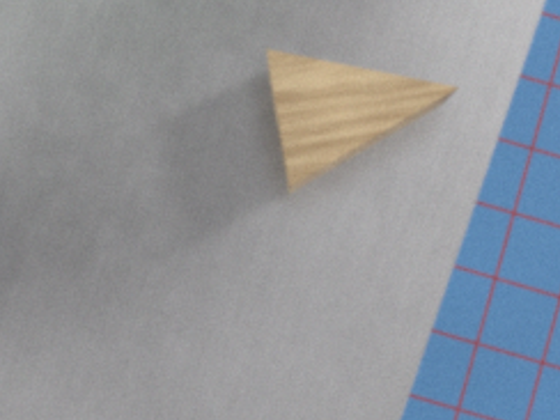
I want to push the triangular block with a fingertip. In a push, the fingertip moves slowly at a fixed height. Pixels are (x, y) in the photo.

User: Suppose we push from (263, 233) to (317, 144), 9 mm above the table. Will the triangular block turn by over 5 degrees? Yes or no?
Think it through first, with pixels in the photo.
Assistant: In the photo, it goes mostly up.
The center of mass is at (335, 115). Projected to the push's height, it's at (334, 119).
The push's line passes through the center of mass.
Pushing up, through the center of mass, slides it with almost no turn.
Answer: No
